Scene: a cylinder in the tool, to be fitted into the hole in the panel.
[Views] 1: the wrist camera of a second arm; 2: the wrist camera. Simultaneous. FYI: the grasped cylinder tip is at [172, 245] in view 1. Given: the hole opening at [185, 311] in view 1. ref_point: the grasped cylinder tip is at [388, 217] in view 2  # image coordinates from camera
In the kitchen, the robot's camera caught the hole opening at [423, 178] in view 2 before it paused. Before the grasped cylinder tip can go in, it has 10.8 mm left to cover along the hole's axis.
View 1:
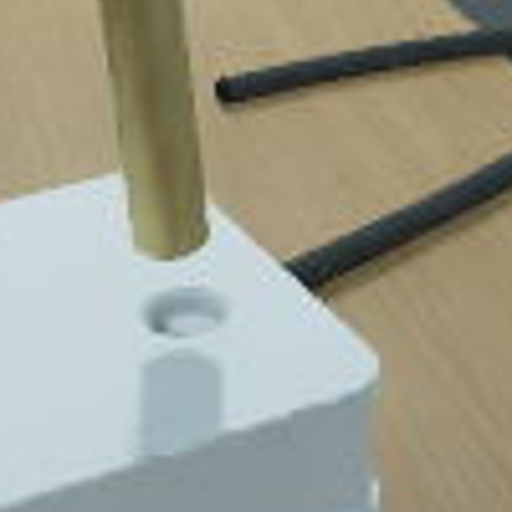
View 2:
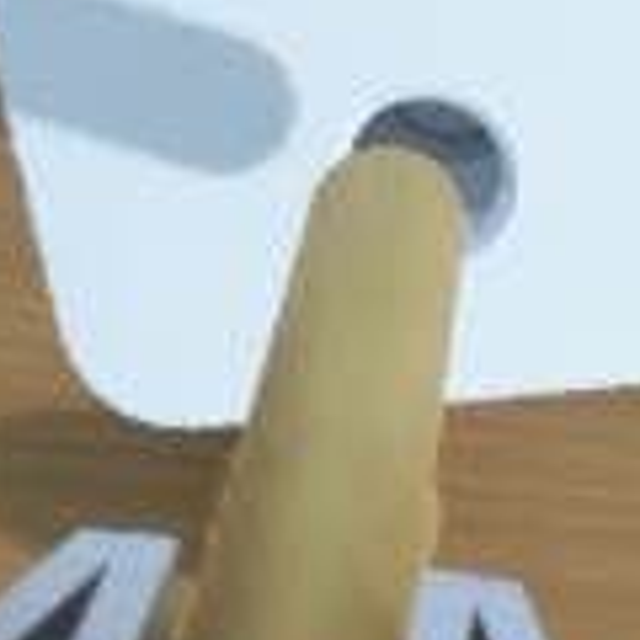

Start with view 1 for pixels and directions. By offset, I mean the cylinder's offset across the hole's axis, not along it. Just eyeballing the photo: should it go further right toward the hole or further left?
It should go further right.

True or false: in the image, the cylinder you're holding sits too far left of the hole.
True

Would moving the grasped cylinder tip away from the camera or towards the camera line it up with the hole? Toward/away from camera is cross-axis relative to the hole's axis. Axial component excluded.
away
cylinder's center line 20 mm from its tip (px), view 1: [153, 102]
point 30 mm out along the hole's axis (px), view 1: [174, 103]
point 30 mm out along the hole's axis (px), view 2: [370, 372]
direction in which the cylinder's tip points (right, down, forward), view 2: [0.04, -0.45, 0.89]
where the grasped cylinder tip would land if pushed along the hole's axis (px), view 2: [406, 156]
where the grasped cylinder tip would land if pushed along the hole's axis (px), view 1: [176, 317]

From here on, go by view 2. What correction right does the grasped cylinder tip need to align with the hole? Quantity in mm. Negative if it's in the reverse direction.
1.5

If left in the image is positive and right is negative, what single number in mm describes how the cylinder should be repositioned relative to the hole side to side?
-1.5 mm
